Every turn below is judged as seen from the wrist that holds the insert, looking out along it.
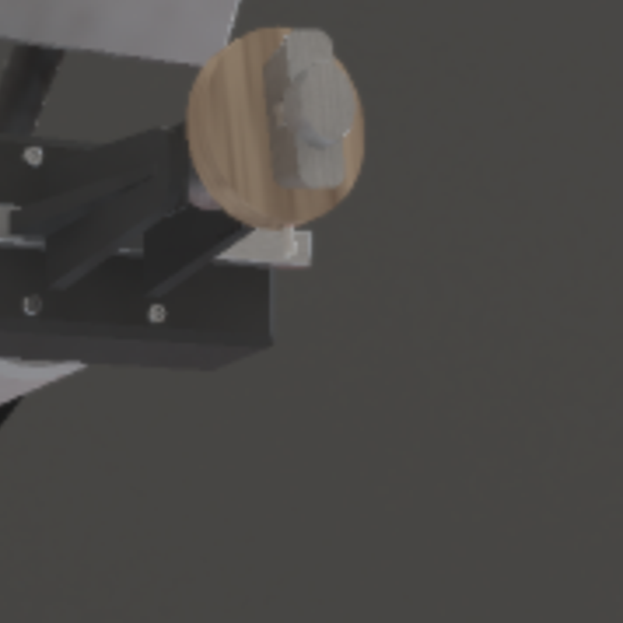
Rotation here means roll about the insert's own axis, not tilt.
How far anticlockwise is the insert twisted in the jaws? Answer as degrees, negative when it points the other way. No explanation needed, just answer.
-5
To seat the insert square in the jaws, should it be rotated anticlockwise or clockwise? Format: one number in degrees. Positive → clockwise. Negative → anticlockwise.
-5
